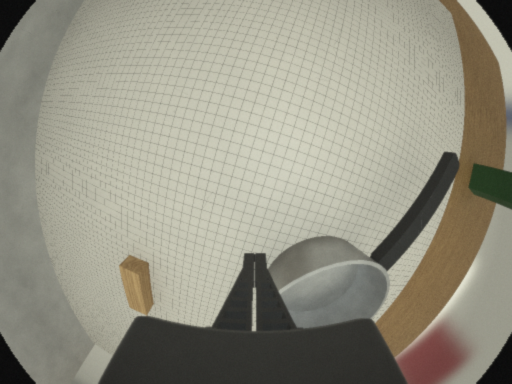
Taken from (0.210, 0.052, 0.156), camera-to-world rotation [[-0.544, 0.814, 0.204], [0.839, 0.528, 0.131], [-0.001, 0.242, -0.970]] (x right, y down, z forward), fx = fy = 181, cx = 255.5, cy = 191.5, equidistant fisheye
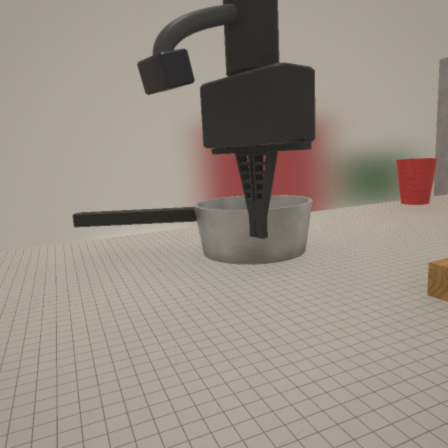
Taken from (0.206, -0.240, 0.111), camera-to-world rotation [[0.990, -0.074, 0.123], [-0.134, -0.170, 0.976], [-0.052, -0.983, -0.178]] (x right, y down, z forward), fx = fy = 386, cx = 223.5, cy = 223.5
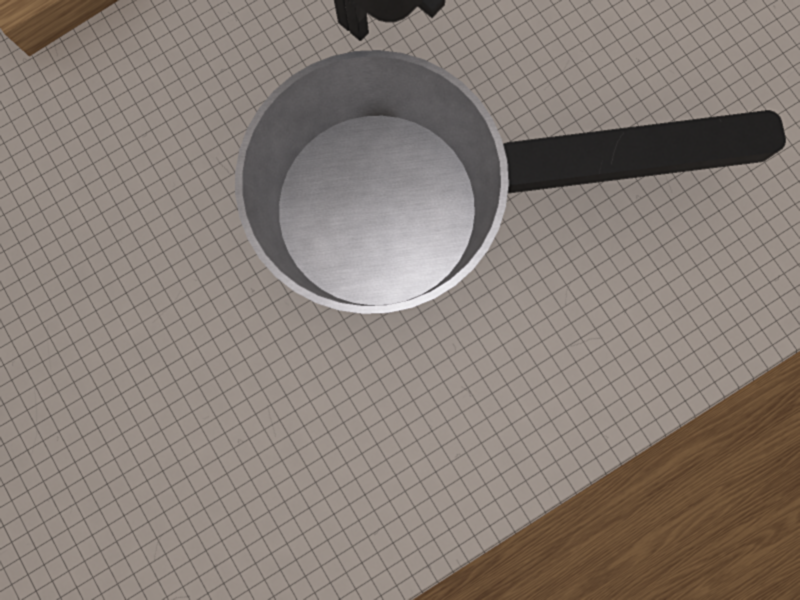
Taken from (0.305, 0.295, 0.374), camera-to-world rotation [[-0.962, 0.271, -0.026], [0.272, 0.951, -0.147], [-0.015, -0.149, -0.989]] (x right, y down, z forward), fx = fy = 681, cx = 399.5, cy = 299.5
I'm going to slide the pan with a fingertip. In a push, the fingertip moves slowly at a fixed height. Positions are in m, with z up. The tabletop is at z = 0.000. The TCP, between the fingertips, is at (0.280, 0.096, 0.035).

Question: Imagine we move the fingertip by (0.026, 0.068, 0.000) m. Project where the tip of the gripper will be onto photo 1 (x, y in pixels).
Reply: (299, 302)

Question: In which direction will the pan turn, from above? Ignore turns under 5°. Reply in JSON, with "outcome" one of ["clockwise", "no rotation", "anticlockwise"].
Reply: {"outcome": "anticlockwise"}

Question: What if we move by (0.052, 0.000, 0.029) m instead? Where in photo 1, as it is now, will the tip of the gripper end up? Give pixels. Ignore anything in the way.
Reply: (219, 317)

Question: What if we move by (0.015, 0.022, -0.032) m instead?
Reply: (265, 259)
